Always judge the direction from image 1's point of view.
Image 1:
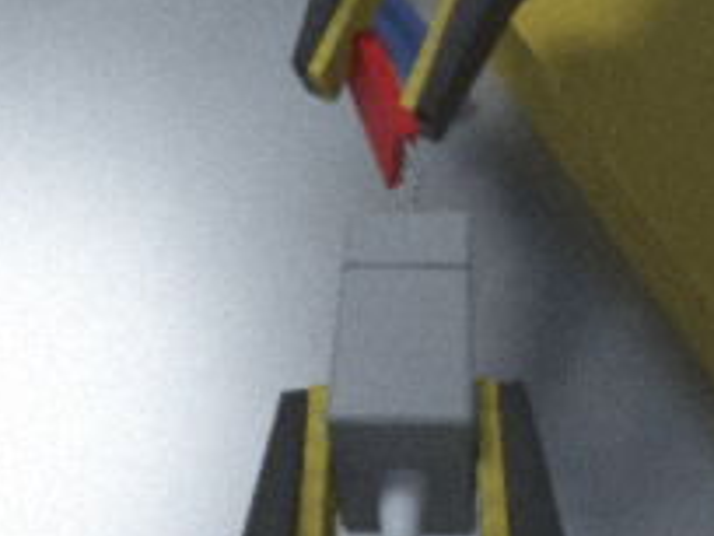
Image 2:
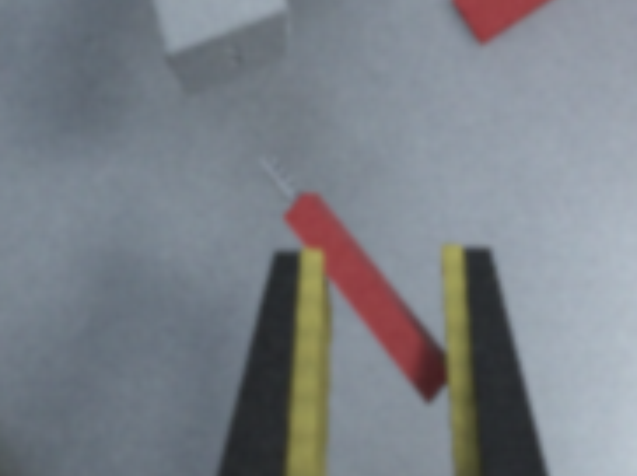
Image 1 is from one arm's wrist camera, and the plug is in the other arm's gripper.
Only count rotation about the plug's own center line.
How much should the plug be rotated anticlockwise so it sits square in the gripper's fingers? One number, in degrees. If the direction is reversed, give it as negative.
2
